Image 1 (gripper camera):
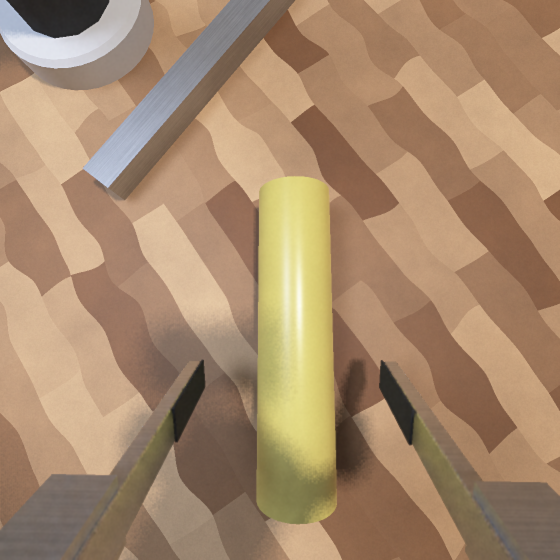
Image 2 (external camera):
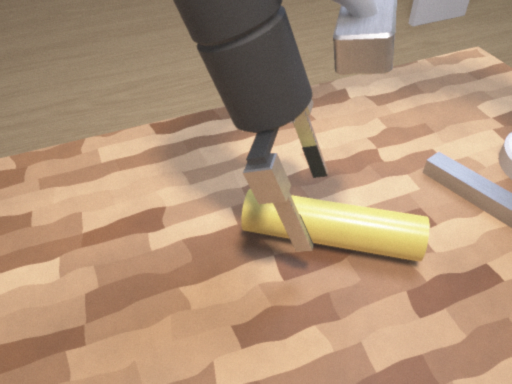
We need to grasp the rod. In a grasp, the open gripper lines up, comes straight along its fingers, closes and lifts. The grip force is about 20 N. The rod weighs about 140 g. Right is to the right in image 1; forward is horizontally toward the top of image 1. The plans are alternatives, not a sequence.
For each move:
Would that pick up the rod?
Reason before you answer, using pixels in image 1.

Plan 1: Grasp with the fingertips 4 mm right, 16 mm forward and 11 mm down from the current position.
Open fingertips: (219, 336) and (379, 336)
Their height above the table: 20 mm
Way in: clear.
The fingers overlap it by 20 mm from their tips.
Width at the pads: 36 mm
Once gripped, the pads press on it head-on.
Weight: about 140 g
Center of mass: (295, 334)
The pads can hold that.
Answer: Yes.

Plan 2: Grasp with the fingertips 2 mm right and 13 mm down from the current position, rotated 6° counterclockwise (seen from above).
Open fingertips: (216, 378) and (374, 360)
Their height above the table: 17 mm
Way in: clear.
The fingers overlap it by 23 mm from their tips.
Width at the pads: 38 mm
Once gripped, the pads press on it about 5° from head-on.
Weight: about 140 g
Center of mass: (295, 334)
The pads can hold that.
Answer: Yes.
